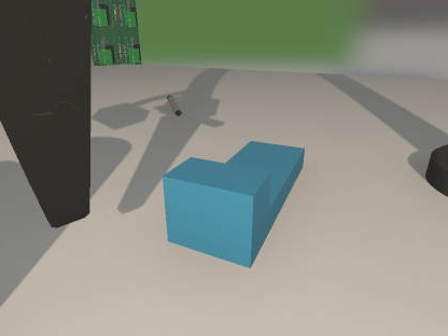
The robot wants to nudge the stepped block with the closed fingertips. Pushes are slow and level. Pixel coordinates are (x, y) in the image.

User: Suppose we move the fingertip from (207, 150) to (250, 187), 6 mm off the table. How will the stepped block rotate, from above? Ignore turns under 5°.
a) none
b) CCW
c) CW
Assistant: c
